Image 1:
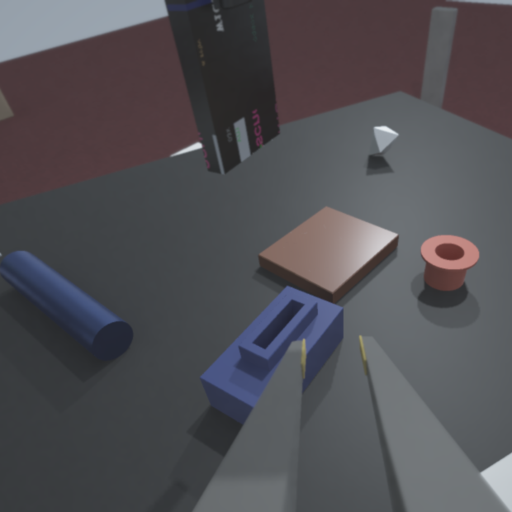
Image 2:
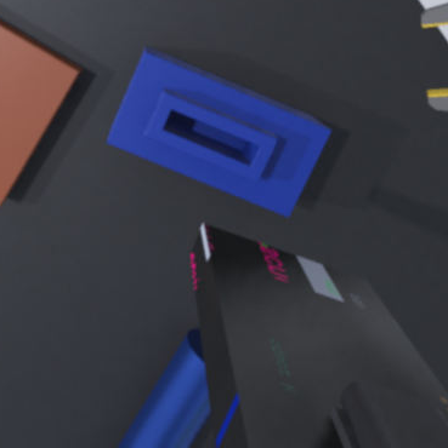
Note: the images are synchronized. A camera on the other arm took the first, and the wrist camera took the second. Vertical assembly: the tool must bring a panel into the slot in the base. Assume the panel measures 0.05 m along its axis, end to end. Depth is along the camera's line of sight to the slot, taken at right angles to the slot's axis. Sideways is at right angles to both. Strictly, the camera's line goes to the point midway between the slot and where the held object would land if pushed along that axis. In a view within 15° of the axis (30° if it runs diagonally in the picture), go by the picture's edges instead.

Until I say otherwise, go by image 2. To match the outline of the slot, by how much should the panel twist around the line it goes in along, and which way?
Clockwise, 3°.

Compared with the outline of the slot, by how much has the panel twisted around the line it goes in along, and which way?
Anticlockwise, 3°.

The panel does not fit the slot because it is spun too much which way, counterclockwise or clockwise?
counterclockwise

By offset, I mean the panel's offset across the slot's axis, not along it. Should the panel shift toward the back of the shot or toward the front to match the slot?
Toward the front

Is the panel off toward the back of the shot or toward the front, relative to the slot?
Toward the back

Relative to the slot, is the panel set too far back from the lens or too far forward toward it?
Too far back from the lens, 2.4 mm.

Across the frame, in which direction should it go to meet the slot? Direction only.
left

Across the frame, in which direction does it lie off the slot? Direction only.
right

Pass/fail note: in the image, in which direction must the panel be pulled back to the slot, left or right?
Left
